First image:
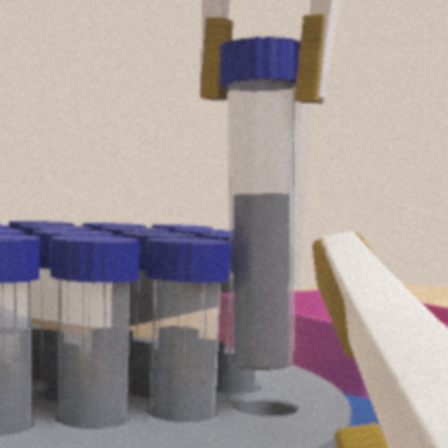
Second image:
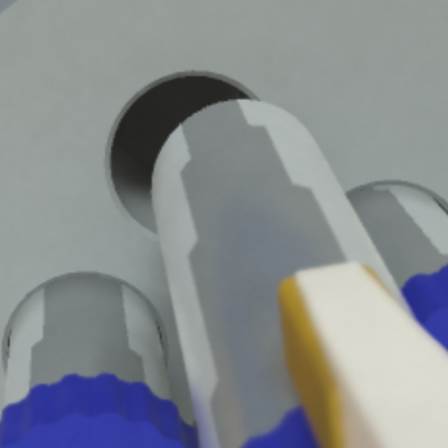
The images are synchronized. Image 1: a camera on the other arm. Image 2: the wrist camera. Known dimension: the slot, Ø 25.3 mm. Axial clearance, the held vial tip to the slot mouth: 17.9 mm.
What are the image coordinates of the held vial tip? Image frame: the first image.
x=261, y=364

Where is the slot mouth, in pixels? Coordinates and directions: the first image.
x=264, y=406

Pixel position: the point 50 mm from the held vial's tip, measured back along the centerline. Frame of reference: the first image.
x=261, y=234

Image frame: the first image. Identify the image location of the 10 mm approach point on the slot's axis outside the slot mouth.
x=266, y=382

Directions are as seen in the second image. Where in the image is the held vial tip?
x=237, y=184

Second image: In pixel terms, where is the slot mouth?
x=192, y=161

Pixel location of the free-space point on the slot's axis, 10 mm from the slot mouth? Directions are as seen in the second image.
x=197, y=176

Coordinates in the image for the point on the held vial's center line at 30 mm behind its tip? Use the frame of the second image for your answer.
x=263, y=256

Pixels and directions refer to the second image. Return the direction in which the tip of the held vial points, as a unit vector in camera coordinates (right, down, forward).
[-0.02, -0.50, 0.87]

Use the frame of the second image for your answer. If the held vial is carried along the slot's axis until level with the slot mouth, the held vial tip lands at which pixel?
x=224, y=157

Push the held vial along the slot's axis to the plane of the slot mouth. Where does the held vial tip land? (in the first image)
x=258, y=409

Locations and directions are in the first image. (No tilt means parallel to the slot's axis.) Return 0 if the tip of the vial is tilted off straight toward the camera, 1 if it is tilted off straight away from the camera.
0

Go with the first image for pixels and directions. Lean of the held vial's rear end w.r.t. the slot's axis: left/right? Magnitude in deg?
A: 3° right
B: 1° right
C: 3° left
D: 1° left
C

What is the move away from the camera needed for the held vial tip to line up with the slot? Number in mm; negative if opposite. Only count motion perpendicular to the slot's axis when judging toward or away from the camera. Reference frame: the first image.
4

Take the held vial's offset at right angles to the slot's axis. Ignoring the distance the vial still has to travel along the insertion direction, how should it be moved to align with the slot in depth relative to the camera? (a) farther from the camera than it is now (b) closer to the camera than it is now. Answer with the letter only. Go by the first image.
a
